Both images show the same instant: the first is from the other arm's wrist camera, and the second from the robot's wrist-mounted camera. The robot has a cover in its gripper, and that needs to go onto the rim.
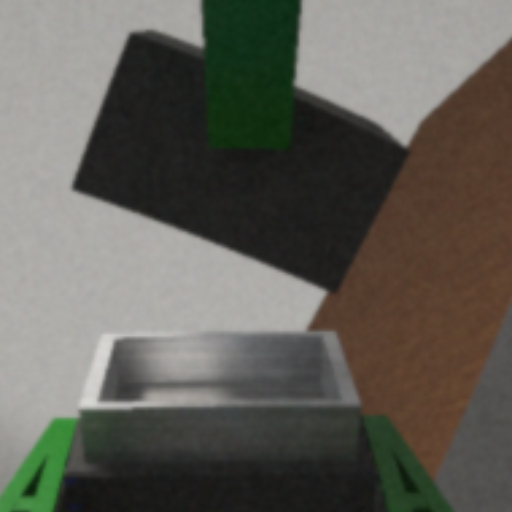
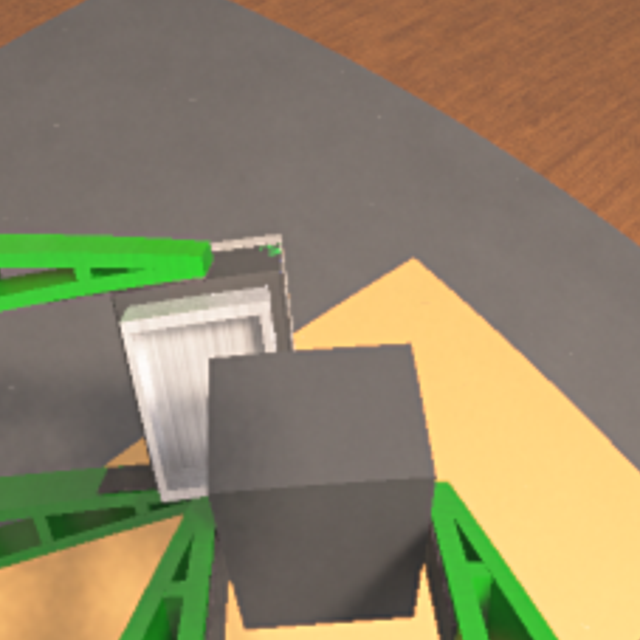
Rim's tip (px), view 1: [219, 365]
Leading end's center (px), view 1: [209, 216]
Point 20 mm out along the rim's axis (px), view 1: [217, 245]
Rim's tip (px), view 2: [210, 407]
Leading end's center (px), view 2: [315, 435]
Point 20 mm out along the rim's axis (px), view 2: [203, 456]
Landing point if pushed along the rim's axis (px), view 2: [311, 389]
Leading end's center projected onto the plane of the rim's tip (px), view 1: [211, 319]
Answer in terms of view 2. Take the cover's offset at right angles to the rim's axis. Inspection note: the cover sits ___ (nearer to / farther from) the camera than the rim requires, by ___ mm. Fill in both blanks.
Nearer to, 4.4 mm
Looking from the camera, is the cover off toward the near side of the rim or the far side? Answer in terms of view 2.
Near side
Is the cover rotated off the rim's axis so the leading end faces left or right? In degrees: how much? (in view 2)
Left, 3°
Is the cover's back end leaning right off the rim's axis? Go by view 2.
Yes
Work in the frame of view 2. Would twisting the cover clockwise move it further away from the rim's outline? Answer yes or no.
Yes
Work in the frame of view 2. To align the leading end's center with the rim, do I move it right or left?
Left
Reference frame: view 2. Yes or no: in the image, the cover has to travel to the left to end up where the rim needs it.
Yes
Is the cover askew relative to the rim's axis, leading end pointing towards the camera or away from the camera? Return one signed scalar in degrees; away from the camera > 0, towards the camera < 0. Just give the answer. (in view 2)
-23
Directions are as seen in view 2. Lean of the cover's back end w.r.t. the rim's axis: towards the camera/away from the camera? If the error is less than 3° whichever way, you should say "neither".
Away
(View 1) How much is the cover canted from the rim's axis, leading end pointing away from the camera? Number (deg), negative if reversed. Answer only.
1
